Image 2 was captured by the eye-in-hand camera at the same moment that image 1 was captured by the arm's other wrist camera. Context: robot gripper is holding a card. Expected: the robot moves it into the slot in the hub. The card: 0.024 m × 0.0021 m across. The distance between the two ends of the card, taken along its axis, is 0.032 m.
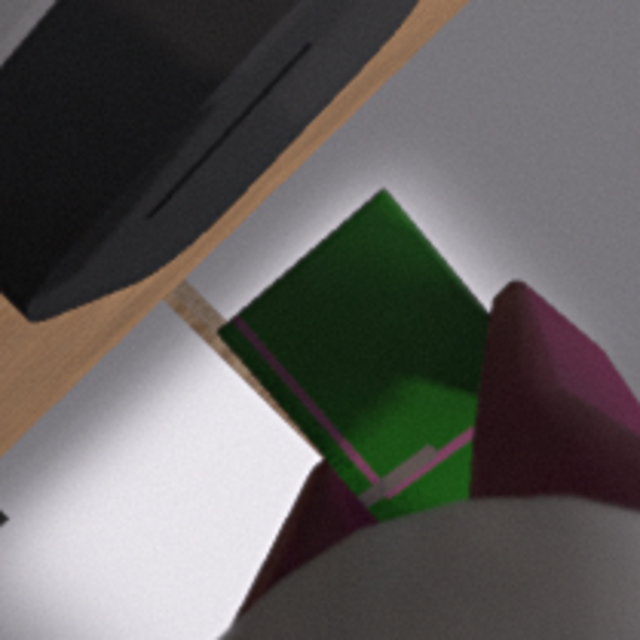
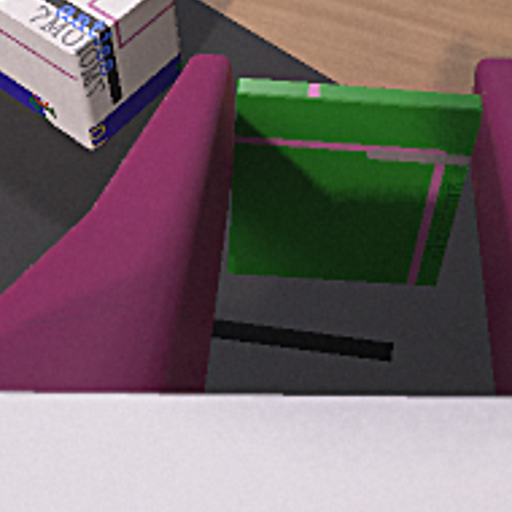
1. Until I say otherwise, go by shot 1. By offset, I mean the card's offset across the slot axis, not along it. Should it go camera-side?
Yes.
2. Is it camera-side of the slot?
No.
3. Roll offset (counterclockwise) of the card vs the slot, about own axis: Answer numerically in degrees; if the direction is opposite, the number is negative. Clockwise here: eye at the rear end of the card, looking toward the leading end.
7.5
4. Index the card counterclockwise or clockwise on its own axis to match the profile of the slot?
Clockwise
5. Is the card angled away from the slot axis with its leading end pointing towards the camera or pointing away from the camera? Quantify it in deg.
Towards, 2.2°
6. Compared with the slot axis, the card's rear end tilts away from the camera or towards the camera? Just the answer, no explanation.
Away
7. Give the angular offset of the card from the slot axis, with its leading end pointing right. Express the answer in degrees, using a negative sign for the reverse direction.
4.4
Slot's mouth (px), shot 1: (226, 133)
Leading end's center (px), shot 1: (297, 261)
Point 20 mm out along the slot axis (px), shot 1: (368, 277)
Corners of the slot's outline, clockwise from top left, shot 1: (306, 43), (313, 44), (152, 217), (142, 220)
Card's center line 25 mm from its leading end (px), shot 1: (453, 445)
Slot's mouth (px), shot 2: (293, 339)
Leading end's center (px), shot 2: (332, 273)
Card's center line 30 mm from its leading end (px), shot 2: (358, 106)
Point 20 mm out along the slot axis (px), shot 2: (290, 248)
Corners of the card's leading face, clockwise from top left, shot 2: (228, 258), (434, 271), (435, 287), (227, 274)
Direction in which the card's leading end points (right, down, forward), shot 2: [-0.10, 0.71, 0.70]
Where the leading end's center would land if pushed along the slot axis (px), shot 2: (331, 333)
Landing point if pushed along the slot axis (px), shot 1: (202, 164)
